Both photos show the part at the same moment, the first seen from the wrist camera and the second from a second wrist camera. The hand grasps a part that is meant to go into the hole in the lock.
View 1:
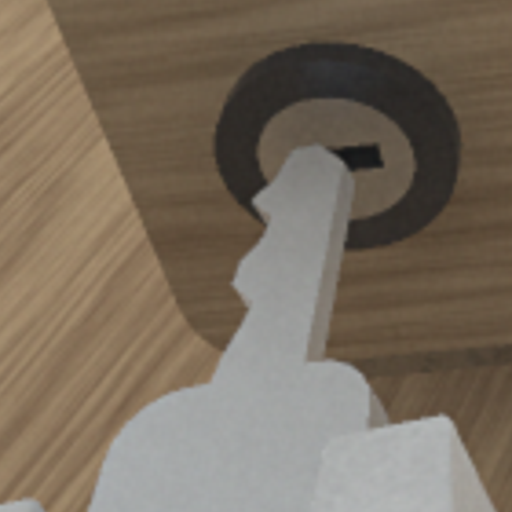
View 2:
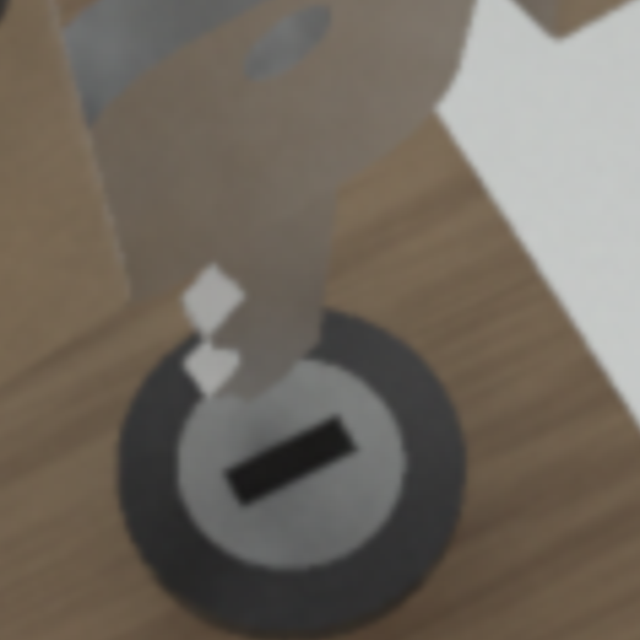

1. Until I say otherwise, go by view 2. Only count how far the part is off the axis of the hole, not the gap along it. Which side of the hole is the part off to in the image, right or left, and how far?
Left, 1.9 mm

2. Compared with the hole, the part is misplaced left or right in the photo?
Left

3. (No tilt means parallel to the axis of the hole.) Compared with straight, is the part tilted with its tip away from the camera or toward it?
It's tilted with its tip away from the camera.

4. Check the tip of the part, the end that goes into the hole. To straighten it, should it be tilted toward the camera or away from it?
Toward the camera

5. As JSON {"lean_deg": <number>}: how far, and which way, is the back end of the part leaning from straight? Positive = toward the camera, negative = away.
{"lean_deg": 4}

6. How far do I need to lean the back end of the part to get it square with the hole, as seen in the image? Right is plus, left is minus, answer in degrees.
-2°

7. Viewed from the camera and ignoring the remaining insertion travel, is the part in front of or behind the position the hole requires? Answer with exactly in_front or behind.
behind

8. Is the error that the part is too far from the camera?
Yes

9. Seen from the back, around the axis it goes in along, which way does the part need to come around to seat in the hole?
Clockwise

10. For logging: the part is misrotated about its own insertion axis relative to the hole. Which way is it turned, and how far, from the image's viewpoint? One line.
counterclockwise 8 degrees
